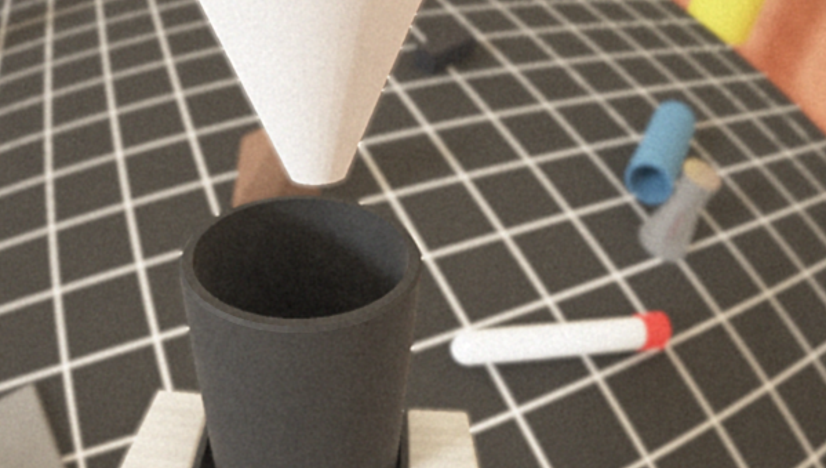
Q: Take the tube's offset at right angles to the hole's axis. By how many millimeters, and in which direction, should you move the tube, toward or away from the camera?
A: 6.3 mm away from the camera
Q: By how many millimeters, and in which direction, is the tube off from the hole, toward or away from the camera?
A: 6.3 mm toward the camera
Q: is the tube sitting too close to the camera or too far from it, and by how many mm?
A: too close to the camera, 6.3 mm
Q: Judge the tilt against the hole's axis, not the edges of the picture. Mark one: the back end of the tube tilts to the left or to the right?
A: left
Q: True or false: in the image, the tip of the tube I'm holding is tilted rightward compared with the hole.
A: True
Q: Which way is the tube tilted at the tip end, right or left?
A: Right
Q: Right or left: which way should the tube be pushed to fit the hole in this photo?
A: It should be pushed to the left.
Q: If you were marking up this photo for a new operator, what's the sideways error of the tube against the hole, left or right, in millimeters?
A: Right, 1.7 mm
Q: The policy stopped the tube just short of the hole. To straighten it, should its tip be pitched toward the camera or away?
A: Its tip should be pitched away from the camera.
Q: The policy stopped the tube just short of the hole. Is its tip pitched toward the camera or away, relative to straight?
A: Its tip is pitched toward the camera.
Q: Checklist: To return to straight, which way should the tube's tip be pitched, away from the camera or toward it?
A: The tip should be pitched 7° away from the camera.
